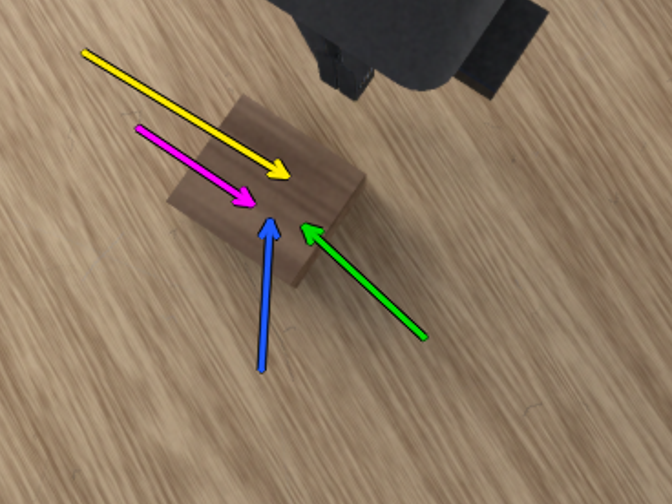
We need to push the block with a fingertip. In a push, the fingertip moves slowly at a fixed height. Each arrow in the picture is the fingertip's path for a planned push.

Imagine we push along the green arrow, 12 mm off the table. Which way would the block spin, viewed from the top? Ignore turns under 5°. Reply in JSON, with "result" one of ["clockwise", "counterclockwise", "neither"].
{"result": "neither"}
